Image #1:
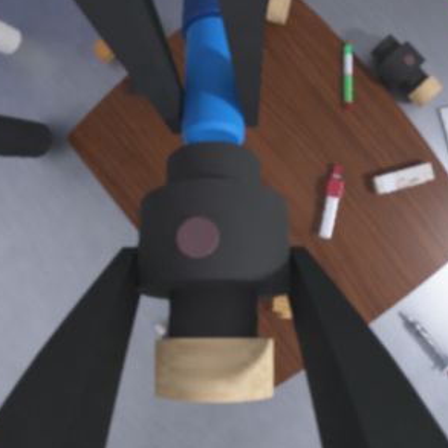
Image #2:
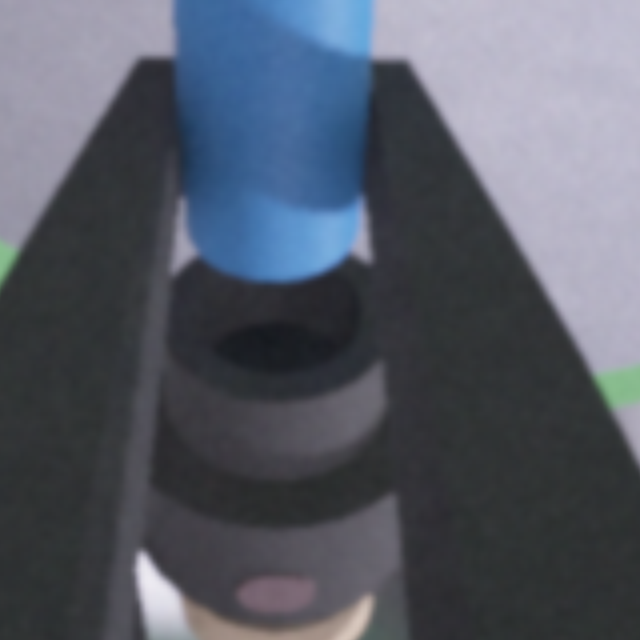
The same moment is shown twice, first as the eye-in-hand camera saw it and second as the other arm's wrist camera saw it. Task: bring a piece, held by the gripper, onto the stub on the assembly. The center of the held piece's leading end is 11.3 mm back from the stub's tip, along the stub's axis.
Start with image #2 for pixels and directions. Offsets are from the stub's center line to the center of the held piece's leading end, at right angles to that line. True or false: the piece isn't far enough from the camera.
True

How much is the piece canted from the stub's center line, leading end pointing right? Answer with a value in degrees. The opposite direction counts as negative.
0
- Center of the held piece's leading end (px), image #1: [213, 163]
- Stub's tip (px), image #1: [213, 142]
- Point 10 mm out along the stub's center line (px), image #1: [213, 165]
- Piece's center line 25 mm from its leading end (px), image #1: [213, 229]
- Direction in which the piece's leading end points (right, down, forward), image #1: [0.00, -0.98, 0.20]
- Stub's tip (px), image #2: [272, 230]
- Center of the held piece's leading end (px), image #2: [277, 309]
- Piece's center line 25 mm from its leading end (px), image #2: [276, 419]
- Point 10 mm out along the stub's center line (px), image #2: [271, 283]
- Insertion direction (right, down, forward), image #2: [0.01, -0.82, -0.58]
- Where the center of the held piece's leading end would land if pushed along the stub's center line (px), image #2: [277, 250]
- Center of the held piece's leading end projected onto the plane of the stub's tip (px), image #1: [213, 136]
